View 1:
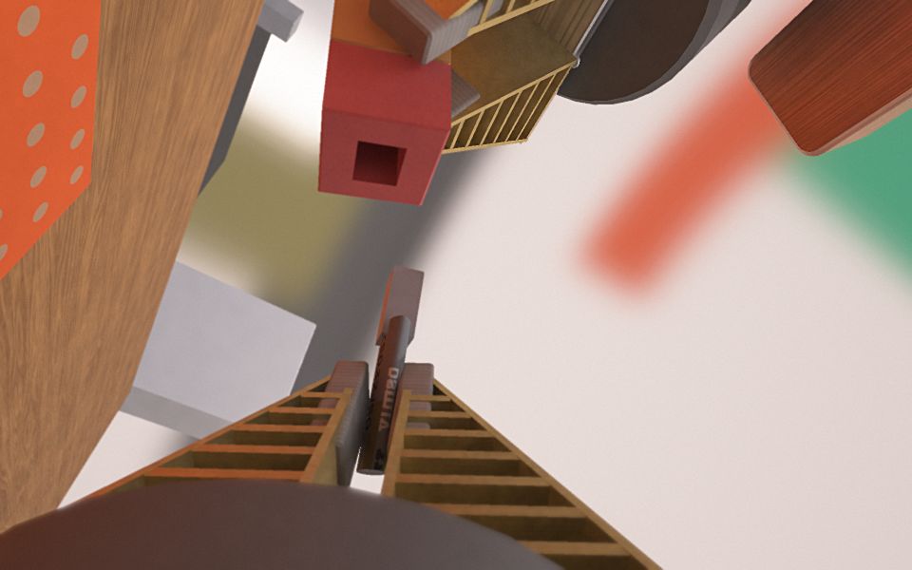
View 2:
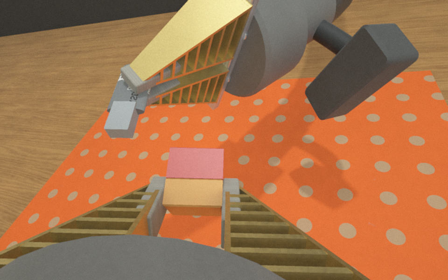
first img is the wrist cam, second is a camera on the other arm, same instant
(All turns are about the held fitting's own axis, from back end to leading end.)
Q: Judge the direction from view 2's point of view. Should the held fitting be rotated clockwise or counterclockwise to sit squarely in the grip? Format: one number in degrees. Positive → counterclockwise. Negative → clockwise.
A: -14
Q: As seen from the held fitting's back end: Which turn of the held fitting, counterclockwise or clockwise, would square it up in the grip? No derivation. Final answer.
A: Counterclockwise
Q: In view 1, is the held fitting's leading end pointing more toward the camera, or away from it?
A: Away
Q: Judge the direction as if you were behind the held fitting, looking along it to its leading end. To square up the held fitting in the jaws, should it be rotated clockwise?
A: No
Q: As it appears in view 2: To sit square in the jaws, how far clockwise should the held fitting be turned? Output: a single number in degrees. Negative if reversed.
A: 14
